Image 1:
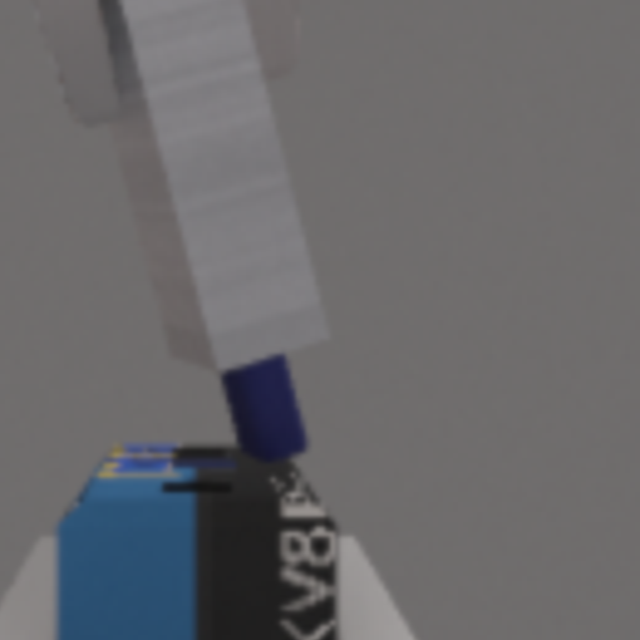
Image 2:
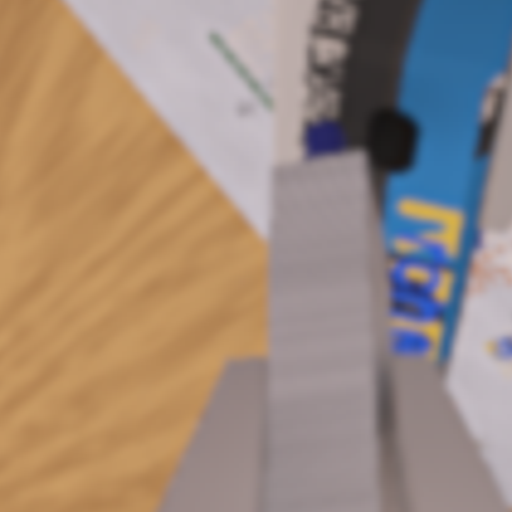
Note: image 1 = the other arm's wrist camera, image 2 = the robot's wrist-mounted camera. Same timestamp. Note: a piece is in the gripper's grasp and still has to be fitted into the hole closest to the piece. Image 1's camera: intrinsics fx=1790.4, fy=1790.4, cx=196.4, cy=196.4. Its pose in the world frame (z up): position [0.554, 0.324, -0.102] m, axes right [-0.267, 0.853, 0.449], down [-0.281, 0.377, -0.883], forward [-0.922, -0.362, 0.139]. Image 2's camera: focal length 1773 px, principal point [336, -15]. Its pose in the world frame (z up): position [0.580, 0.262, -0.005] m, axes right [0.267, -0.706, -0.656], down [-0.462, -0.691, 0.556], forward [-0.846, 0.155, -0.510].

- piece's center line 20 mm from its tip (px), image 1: [216, 228]
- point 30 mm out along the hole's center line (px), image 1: [197, 143]
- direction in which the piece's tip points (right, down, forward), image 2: [-0.02, -0.60, 0.80]
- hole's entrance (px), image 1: [197, 486]

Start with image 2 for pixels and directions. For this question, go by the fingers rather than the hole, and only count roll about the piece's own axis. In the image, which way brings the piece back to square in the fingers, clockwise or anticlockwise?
clockwise

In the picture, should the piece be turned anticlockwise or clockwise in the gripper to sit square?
clockwise

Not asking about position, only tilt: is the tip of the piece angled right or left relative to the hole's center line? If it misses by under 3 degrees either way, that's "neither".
left

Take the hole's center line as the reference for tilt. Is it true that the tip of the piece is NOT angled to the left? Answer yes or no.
no
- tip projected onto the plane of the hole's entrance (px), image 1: [274, 486]

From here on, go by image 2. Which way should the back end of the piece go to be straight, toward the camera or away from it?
Away from the camera, by 10.3°.

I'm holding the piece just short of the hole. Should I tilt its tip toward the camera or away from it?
Toward the camera.
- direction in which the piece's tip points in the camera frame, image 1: [0.25, 0.96, 0.08]
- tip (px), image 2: [328, 151]
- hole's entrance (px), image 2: [392, 141]

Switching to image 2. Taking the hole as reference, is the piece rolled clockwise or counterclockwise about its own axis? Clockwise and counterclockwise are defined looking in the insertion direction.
counterclockwise
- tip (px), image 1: [274, 449]
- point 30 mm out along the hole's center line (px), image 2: [326, 357]
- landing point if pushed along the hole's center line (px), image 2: [335, 130]

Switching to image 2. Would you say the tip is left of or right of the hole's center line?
left

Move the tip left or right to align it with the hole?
right
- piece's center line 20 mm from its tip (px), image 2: [331, 280]

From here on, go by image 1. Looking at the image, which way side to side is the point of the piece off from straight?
Right

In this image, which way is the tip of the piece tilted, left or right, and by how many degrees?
Right, 14.4 degrees

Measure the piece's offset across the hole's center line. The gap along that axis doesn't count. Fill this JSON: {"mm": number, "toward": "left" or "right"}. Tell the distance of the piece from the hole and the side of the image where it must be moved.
{"mm": 6.7, "toward": "left"}

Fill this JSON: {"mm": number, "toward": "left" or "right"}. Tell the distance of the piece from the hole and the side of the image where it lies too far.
{"mm": 6.7, "toward": "right"}
